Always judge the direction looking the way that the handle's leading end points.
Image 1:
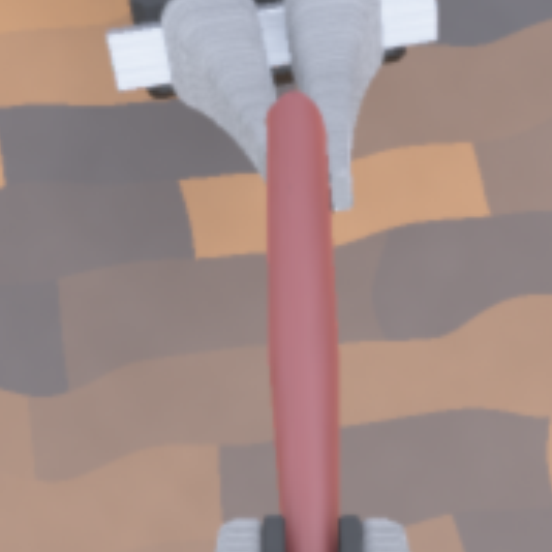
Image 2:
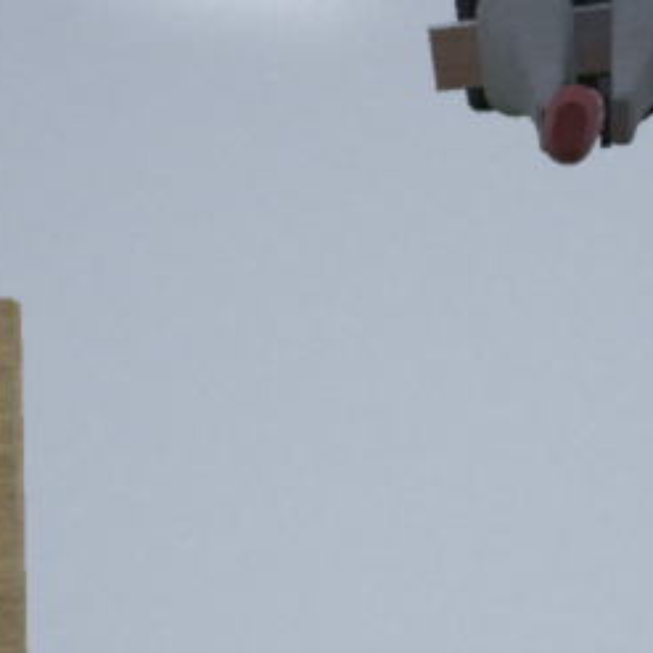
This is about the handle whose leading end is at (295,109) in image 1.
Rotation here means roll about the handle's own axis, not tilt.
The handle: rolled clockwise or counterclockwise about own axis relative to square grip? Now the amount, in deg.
counterclockwise, 16°

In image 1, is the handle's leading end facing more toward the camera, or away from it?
away

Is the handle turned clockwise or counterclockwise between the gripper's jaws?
counterclockwise
